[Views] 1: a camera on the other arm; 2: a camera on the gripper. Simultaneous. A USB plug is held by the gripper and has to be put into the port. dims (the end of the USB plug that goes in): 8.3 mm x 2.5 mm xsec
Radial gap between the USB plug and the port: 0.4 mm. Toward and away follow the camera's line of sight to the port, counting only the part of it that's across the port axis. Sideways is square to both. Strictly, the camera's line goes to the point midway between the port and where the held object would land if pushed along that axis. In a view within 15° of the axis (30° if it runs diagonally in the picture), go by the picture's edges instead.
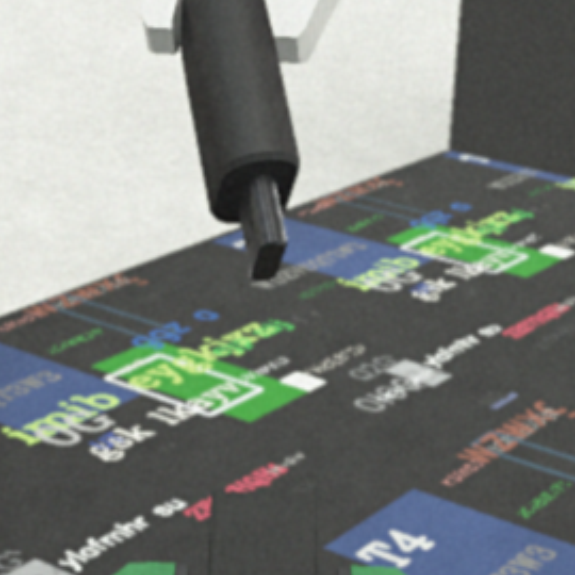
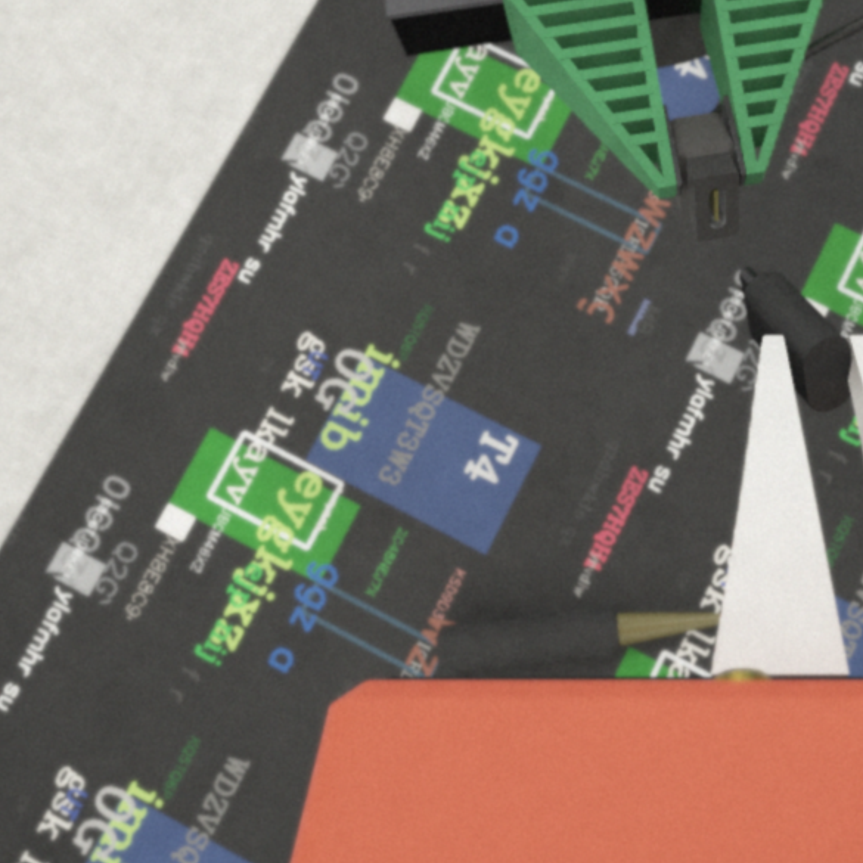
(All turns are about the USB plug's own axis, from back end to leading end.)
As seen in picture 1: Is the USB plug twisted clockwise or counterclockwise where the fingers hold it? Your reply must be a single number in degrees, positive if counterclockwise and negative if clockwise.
-14
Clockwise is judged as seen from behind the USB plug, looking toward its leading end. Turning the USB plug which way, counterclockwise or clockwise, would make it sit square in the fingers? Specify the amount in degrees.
14 deg clockwise
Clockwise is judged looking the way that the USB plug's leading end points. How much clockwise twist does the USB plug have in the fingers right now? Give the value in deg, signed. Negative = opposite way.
-14
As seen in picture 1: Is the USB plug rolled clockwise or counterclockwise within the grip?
Clockwise
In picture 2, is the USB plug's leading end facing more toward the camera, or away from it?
Away
